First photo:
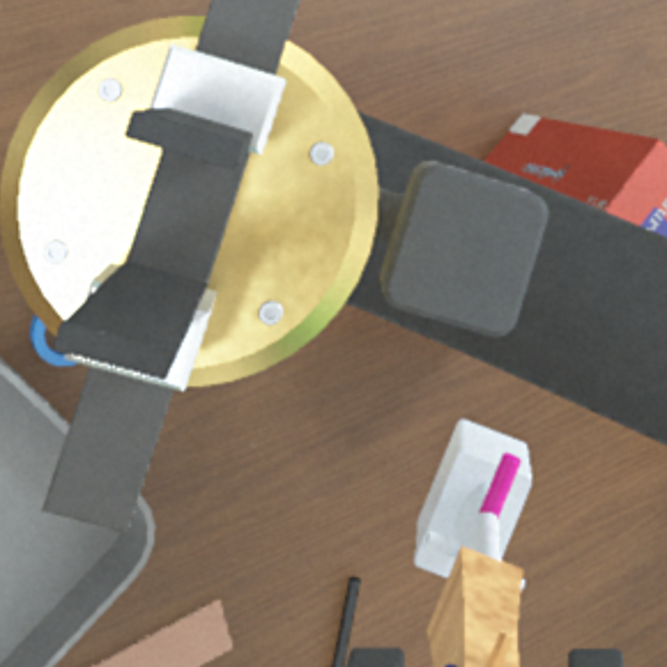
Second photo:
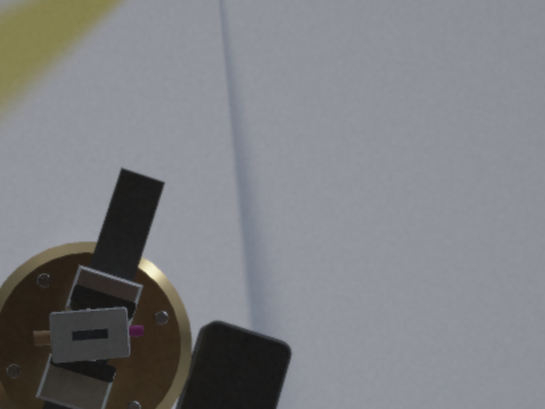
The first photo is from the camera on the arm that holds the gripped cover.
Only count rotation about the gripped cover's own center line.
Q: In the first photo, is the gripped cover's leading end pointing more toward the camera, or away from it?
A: away
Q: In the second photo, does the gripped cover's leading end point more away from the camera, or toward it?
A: toward
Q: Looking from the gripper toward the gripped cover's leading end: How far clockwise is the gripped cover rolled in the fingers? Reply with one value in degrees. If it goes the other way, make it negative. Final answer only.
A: 22
